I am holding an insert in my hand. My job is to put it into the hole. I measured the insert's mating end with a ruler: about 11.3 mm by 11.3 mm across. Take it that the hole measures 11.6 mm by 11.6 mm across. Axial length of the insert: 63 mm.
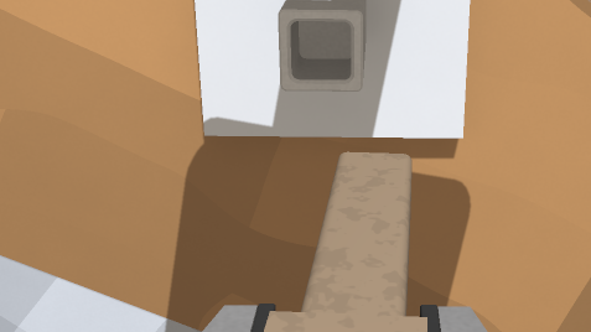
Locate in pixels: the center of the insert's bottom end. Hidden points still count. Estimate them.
(375, 185)
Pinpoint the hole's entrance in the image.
(320, 51)
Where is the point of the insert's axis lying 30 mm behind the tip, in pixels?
(359, 297)
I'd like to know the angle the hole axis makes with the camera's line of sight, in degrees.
15.4°
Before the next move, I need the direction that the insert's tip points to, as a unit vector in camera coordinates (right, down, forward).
[0.05, -0.39, 0.92]
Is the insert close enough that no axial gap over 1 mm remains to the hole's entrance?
no
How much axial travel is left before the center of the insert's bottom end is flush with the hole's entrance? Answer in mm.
35.0 mm
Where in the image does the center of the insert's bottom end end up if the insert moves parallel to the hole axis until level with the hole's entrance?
(376, 111)
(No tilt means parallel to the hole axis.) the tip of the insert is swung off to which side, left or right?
right
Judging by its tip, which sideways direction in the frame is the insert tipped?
Right
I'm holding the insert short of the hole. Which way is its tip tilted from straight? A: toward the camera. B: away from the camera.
A
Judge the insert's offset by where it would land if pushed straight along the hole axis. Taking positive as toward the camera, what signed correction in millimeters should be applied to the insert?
+10.6 mm
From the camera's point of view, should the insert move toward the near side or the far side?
Toward the near side.
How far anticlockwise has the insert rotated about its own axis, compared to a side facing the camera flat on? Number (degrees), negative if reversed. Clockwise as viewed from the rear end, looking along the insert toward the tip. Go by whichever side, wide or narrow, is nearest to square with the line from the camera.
6.5
